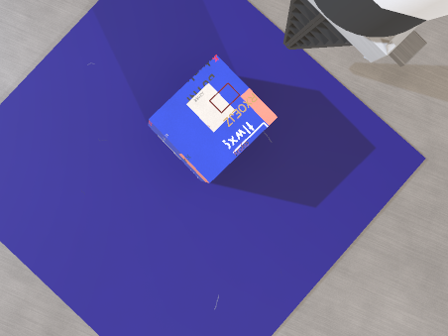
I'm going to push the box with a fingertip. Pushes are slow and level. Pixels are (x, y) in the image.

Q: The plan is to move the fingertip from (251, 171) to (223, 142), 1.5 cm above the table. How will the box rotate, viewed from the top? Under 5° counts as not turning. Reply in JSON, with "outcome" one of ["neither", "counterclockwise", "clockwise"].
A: {"outcome": "neither"}
